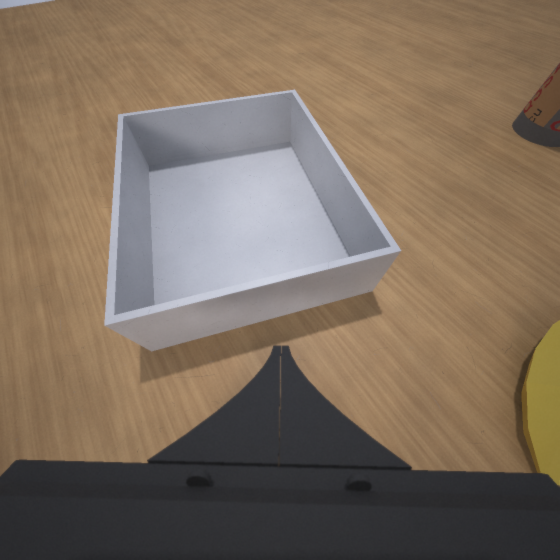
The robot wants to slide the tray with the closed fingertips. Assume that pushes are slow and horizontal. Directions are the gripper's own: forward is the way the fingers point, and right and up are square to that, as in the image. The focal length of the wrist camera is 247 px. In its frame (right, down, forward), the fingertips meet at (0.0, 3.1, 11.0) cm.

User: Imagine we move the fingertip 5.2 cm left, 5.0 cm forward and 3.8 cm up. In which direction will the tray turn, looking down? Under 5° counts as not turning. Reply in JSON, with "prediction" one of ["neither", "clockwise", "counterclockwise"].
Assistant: {"prediction": "clockwise"}
